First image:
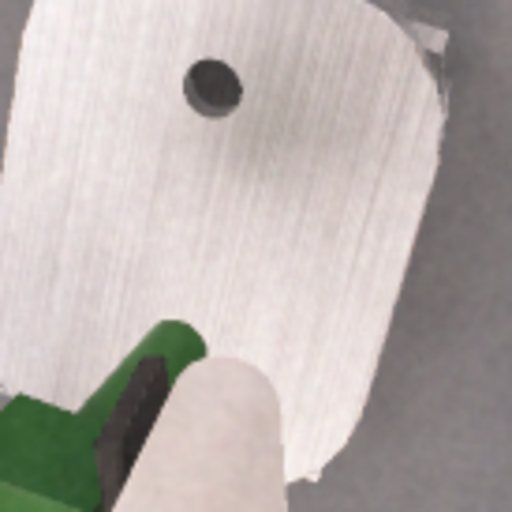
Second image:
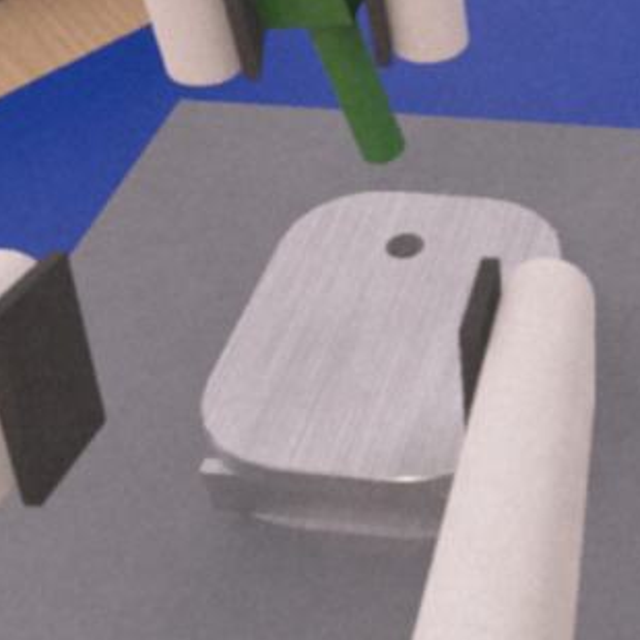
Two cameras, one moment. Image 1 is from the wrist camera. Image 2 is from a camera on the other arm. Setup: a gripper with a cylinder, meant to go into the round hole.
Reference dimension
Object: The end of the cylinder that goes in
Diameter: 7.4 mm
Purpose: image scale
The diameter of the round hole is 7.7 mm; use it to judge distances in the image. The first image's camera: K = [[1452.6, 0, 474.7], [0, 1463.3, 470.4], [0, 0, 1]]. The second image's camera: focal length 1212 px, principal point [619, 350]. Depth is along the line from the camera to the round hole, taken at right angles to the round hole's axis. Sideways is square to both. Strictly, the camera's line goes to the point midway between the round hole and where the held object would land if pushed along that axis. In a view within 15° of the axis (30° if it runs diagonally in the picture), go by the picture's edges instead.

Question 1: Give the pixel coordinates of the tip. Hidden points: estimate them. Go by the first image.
[181, 344]

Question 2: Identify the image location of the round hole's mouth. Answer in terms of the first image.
[212, 89]

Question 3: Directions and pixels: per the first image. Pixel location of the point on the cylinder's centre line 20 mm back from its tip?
[111, 427]

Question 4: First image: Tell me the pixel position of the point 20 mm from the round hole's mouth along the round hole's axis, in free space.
[180, 131]

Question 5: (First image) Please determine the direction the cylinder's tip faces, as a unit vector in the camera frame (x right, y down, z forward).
[0.19, -0.50, 0.85]

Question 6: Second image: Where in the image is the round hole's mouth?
[404, 245]

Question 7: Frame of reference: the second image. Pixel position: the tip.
[386, 155]

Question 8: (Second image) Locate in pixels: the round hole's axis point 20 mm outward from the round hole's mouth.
[389, 161]

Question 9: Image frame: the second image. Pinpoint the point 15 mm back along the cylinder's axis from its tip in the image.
[355, 79]

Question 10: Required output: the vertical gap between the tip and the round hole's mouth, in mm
35.5 mm

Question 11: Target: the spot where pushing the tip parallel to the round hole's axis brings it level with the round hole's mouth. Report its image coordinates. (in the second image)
[415, 314]

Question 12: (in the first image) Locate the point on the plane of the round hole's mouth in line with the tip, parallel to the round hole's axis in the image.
[234, 238]

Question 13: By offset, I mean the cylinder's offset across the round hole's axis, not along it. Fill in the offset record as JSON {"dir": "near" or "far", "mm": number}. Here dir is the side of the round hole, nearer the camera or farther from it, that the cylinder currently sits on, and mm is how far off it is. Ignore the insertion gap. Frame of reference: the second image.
{"dir": "near", "mm": 20.3}

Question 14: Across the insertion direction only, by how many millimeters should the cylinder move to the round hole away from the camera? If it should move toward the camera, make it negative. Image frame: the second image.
+20.3 mm

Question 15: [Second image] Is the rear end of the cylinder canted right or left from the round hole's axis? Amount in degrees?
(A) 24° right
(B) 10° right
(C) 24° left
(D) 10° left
D

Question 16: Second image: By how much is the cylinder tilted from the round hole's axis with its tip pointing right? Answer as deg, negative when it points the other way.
10
